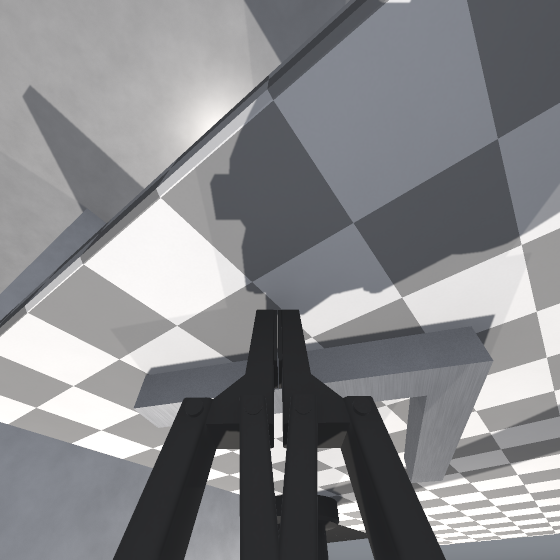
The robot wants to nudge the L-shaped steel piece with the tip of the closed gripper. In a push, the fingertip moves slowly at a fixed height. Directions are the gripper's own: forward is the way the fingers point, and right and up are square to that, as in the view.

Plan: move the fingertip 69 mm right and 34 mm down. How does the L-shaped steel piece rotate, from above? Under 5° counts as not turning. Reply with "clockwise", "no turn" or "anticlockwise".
clockwise
